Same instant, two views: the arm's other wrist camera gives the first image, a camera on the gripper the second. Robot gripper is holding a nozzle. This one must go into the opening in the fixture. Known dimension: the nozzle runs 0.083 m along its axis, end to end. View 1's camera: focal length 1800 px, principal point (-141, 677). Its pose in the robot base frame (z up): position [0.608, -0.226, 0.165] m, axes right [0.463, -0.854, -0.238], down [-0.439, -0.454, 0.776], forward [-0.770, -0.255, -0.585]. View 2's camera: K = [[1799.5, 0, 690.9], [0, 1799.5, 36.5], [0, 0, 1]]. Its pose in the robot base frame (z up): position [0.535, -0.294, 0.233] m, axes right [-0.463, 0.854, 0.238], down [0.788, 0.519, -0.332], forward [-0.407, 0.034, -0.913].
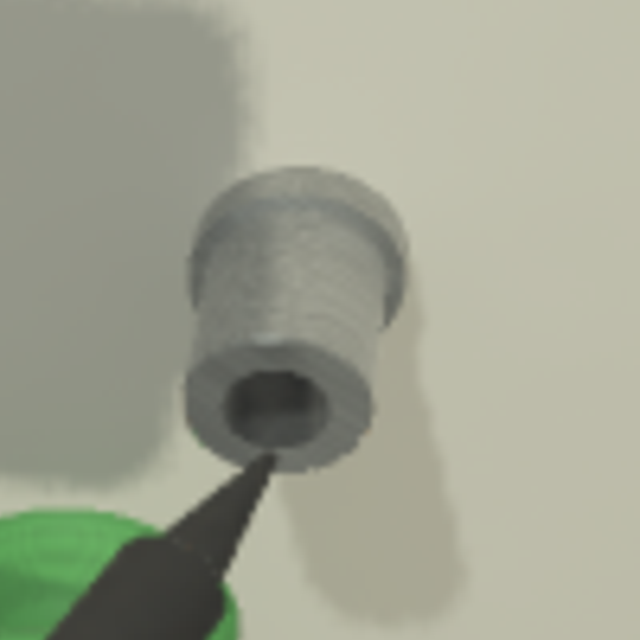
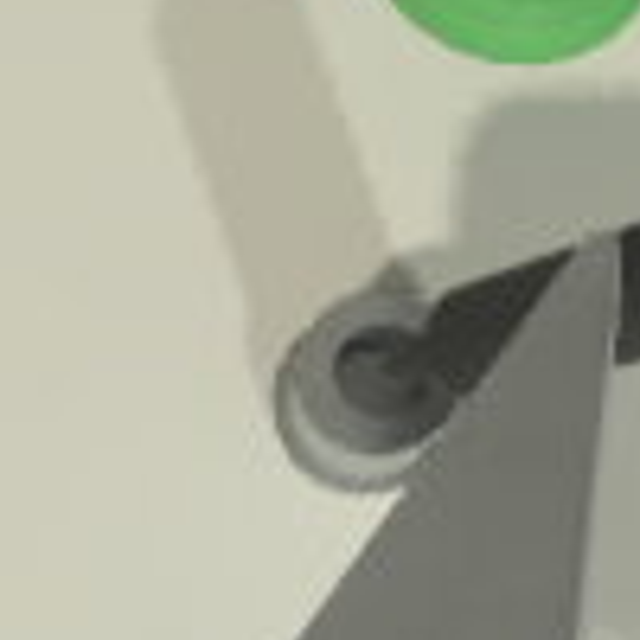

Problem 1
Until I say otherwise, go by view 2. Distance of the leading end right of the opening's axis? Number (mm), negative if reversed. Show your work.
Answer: Leading end at (386, 369), opening at (382, 370)
Gap along the axis ≈ 8.0 mm
Pushed straight in, it lands at (380, 380)
Its miss has a component of 0.7 px left
Scale that way ≈ 8.89 px/mm
Offset = 0.7 / 8.89 = 0.1 mm
So: -0.1
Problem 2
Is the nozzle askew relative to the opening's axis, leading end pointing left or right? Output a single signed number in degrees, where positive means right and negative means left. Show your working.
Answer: Leading end at (386, 369)
30 mm back along its center line: (525, 327)
If it were straight, that would be at (413, 317)
The difference has a component of 114.9 px right
At about 10.48 px/mm, that's 114.9 / 10.48 = 11.0 mm
Its back end leans asin(11.0 / 30) = 22° that way, so its leading end points left
So: -22
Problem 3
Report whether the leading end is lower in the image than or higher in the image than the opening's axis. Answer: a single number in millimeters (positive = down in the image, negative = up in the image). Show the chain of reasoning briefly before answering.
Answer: Leading end at (386, 369), opening at (382, 370)
Gap along the axis ≈ 8.0 mm
Pushed straight in, it lands at (380, 380)
Its miss has a component of 10.0 px down in the image
Scale that way ≈ 8.85 px/mm
Offset = 10.0 / 8.85 = 1.1 mm
So: 1.1
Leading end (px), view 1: (270, 457)
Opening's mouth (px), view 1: (275, 410)
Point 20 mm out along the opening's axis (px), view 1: (254, 553)
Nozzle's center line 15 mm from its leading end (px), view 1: (197, 550)
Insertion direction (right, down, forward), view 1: [0.24, -0.78, 0.58]
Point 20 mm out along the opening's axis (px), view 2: (397, 339)
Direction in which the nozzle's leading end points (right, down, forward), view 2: [-0.58, 0.28, 0.77]
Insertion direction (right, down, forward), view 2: [-0.24, 0.33, 0.91]
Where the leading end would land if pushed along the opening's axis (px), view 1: (278, 402)
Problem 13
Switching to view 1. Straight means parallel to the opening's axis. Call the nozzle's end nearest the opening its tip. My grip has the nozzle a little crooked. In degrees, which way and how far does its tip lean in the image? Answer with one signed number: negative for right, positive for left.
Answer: -21°
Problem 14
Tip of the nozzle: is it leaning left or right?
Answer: Right.
